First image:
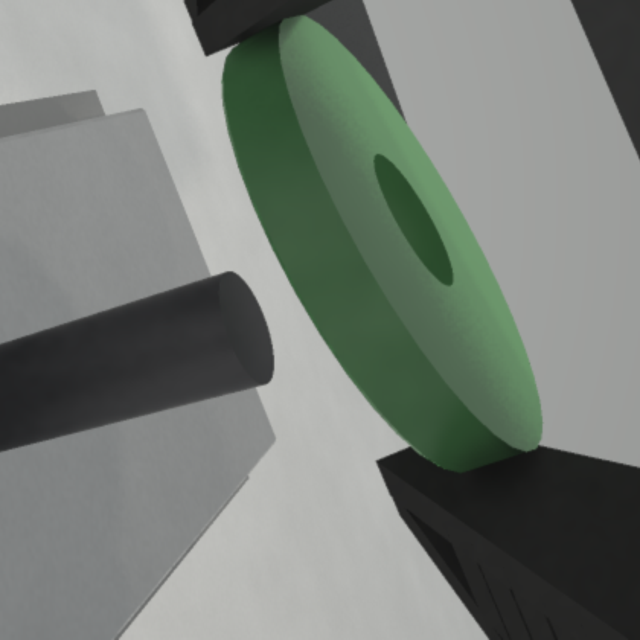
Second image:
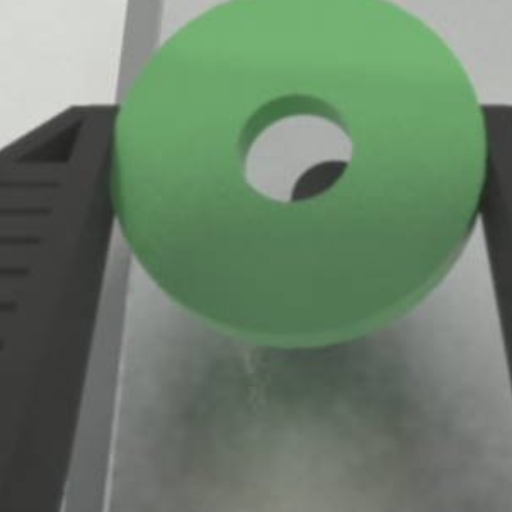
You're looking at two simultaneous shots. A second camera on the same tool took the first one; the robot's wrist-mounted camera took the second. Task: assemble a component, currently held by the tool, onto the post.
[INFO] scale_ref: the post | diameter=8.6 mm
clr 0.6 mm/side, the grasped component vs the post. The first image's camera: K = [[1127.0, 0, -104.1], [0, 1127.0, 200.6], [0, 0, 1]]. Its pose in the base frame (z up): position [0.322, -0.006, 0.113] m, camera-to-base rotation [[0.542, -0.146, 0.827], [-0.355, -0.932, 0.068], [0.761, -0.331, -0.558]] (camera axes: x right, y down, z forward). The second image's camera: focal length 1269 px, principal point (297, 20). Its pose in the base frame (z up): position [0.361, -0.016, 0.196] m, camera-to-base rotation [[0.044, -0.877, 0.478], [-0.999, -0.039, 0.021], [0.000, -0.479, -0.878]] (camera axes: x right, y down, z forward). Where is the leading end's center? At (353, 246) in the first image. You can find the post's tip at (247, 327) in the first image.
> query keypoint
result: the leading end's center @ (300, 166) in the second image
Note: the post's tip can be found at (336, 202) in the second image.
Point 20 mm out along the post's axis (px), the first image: (543, 242)
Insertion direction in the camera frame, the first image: [-0.76, 0.33, 0.56]
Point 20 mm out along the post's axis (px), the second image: (342, 114)
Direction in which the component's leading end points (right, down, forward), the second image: [0.13, 0.48, 0.87]
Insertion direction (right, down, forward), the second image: [0.00, 0.48, 0.88]
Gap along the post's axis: 0.009 m
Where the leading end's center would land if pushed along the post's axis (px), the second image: (300, 203)
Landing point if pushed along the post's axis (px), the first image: (229, 285)

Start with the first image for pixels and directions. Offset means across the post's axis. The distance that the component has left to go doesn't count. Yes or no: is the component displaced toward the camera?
Yes

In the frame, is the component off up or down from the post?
up

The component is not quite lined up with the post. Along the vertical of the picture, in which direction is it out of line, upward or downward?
Upward

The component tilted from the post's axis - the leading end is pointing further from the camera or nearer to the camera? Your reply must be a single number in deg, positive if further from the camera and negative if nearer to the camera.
1

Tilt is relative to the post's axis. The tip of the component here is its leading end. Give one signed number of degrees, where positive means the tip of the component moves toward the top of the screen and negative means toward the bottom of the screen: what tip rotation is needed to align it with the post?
8

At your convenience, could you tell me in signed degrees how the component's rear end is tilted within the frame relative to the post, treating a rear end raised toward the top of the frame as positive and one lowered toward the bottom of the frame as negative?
+8°

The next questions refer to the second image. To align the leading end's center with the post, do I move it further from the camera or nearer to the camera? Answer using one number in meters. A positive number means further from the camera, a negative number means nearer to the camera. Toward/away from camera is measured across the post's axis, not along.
0.000
